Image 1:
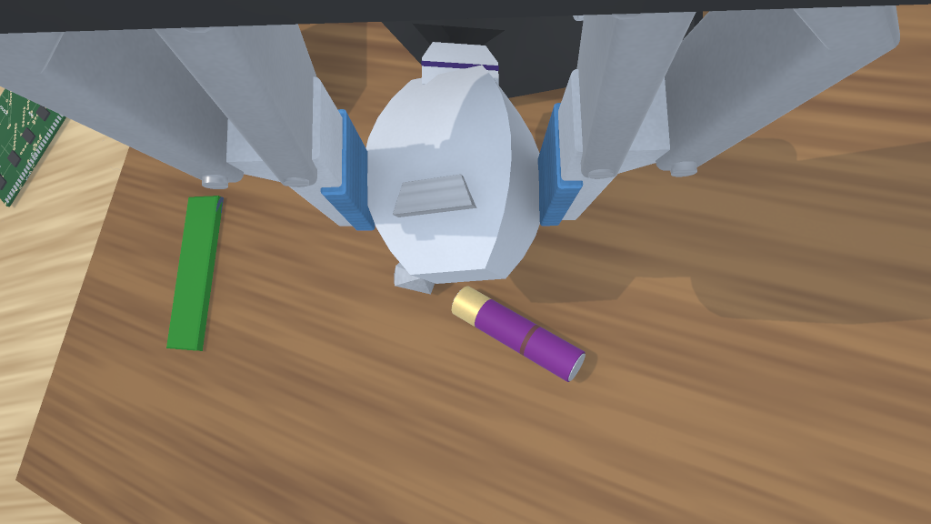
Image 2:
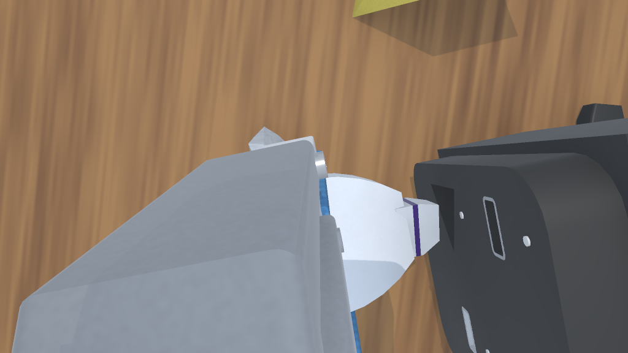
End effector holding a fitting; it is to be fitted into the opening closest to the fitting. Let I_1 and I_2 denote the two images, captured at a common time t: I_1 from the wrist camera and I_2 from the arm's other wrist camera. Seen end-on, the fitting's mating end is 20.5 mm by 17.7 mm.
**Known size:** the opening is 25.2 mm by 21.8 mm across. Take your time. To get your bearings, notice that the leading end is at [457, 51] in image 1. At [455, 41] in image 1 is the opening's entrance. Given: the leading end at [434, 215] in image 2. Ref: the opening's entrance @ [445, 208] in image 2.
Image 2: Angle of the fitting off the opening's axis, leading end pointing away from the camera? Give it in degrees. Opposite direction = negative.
0.0
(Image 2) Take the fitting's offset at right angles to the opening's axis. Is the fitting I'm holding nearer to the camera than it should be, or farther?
It's nearer than it should be.
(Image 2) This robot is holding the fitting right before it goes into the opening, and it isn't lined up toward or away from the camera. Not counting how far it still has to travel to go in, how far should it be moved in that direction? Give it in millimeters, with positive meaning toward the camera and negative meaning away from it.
-1 mm
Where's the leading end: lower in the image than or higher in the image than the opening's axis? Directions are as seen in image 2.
lower
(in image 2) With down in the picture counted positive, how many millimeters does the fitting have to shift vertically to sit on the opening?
-1 mm
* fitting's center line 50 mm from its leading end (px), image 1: [458, 227]
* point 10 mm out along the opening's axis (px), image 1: [455, 74]
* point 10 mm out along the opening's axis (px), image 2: [414, 214]
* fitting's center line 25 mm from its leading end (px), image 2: [356, 230]
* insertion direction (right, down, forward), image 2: [0.98, -0.20, -0.03]
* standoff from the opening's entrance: 4 mm
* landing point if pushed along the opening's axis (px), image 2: [447, 212]
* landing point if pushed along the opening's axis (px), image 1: [457, 38]
